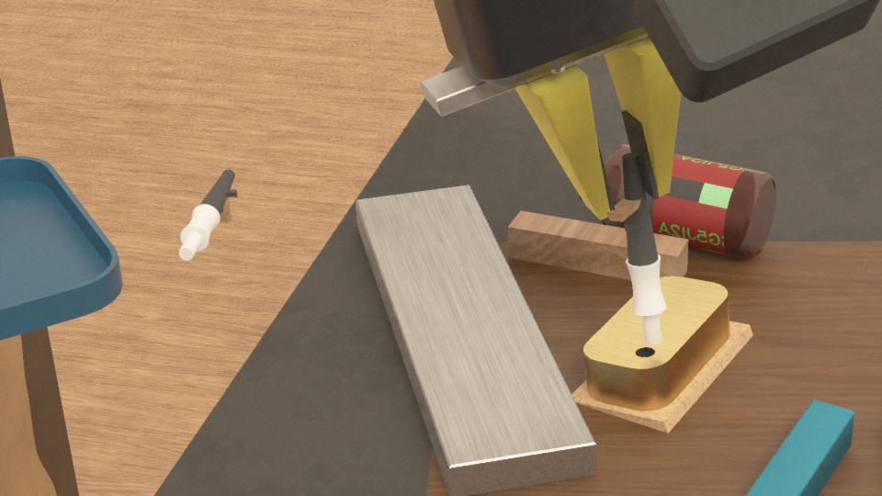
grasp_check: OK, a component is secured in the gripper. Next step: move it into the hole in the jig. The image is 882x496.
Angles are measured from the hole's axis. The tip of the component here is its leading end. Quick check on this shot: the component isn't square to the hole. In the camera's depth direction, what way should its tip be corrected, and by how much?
Away from the camera, 3°

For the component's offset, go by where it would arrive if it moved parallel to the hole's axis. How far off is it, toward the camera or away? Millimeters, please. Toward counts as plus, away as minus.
+1 mm

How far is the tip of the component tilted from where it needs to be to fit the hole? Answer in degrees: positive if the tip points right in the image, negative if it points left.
+2°

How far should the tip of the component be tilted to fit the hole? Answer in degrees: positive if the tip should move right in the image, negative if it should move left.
-2°

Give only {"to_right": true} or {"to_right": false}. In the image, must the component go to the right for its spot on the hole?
{"to_right": false}
